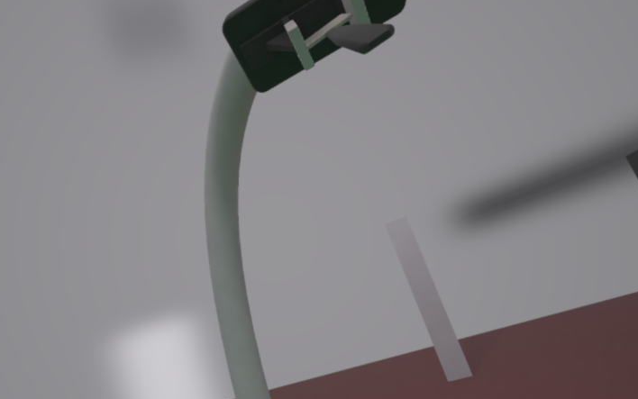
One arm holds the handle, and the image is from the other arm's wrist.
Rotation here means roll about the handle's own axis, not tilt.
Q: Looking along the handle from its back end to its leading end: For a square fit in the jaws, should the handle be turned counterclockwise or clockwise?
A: counterclockwise
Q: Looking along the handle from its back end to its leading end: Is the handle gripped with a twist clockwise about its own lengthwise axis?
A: yes
